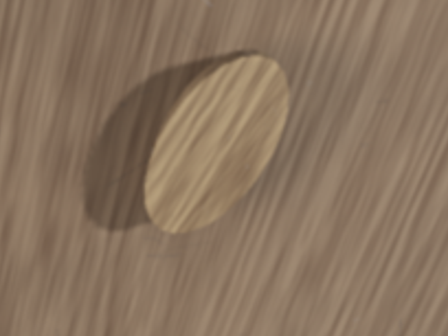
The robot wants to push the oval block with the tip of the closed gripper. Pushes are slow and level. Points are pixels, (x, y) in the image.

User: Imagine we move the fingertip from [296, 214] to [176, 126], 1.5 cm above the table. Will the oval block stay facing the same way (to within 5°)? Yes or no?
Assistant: No
